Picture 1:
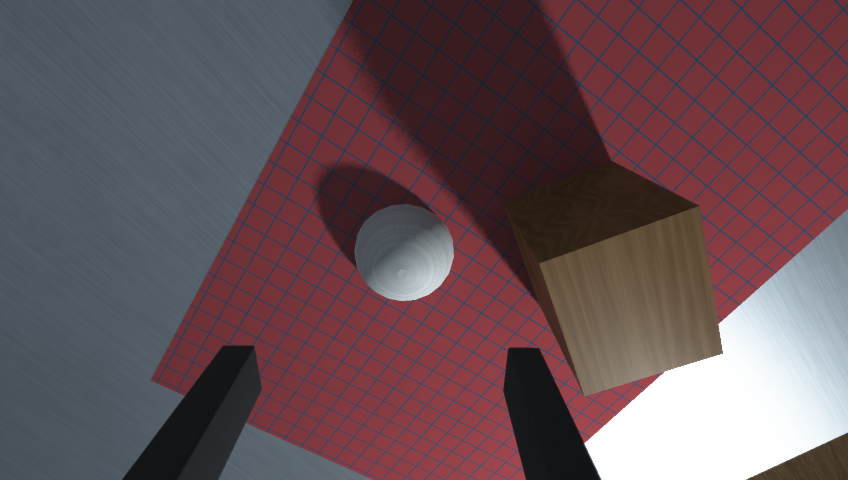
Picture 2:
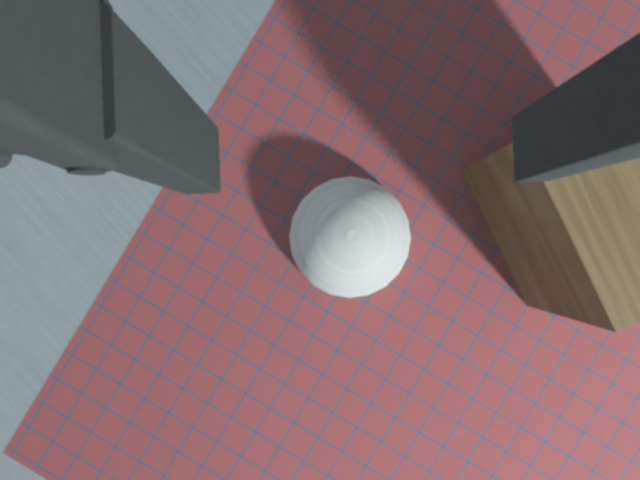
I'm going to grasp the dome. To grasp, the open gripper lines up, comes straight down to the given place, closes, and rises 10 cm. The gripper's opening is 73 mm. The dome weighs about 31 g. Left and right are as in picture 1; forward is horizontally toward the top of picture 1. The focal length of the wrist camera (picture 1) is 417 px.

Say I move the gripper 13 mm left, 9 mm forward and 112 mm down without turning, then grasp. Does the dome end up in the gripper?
No
